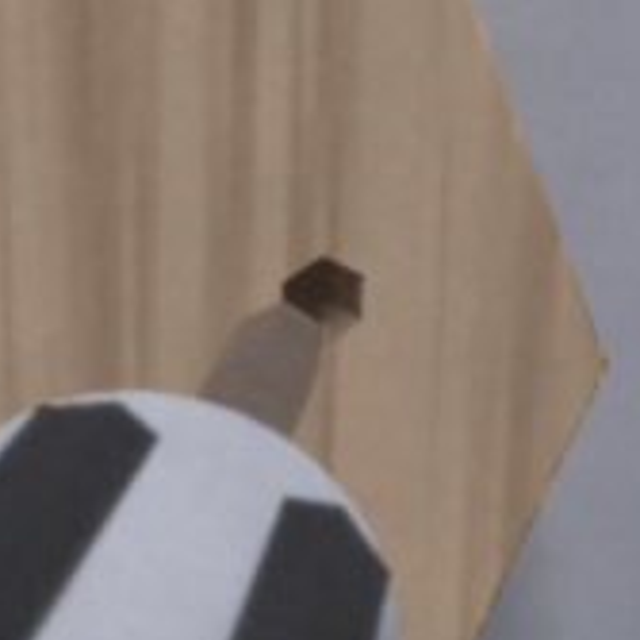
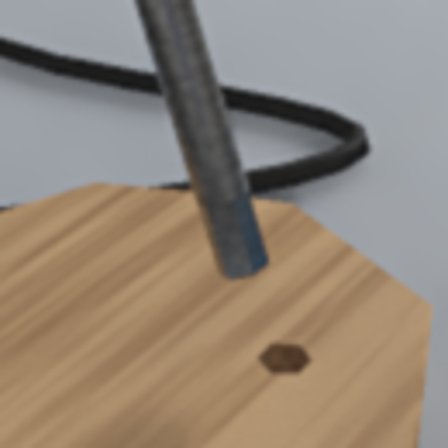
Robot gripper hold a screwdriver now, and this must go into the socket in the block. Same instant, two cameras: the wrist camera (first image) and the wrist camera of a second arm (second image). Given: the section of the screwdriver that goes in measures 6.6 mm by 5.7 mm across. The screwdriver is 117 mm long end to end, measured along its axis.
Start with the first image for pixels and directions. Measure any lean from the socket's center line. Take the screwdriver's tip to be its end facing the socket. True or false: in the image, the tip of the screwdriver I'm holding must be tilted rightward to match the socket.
False
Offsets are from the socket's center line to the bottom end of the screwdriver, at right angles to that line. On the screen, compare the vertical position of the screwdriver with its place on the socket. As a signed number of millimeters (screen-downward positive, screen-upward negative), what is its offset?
+1 mm
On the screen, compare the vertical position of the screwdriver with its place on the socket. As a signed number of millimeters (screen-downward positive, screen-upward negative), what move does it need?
-1 mm
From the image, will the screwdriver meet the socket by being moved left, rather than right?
No
